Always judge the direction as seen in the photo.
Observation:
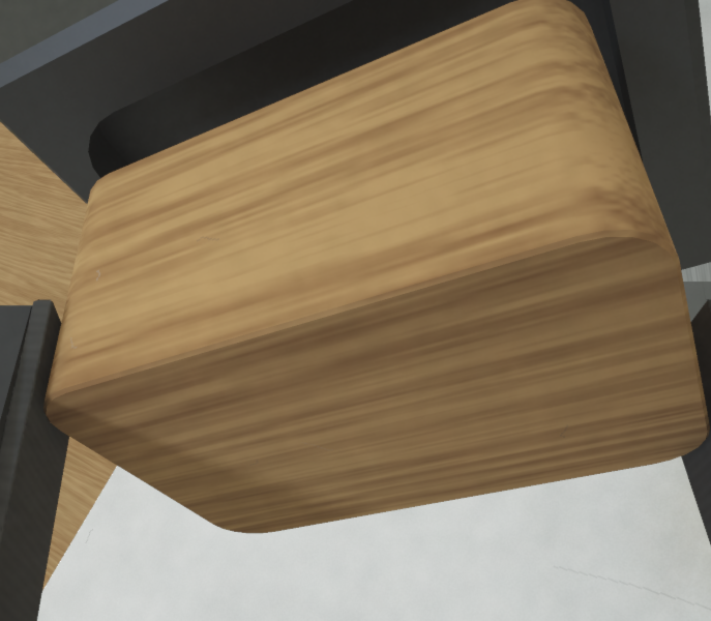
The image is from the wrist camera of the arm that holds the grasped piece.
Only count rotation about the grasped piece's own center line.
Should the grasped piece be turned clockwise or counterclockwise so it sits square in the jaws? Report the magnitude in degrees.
Clockwise, 28.2°
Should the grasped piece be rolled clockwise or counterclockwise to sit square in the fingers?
Clockwise
